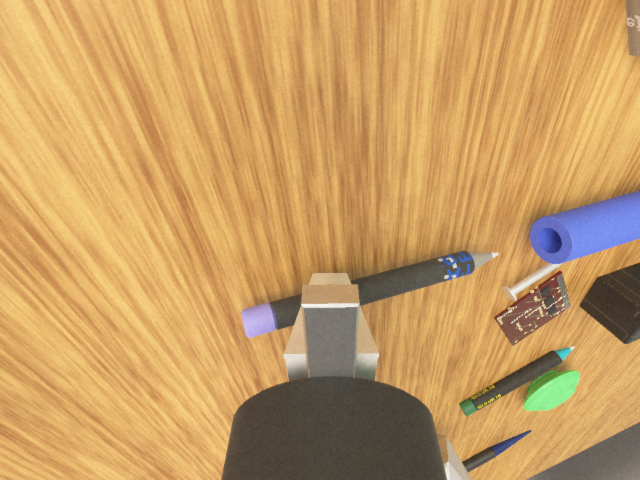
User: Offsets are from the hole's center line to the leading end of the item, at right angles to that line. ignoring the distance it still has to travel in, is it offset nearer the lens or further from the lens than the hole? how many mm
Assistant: further from the lens, 11.9 mm

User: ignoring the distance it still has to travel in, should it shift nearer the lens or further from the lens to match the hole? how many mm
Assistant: nearer the lens, 11.9 mm

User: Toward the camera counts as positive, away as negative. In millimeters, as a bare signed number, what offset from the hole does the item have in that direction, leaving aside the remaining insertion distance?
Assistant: -11.9

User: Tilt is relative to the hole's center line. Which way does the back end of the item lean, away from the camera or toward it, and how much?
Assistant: Toward the camera, 2.0 degrees.
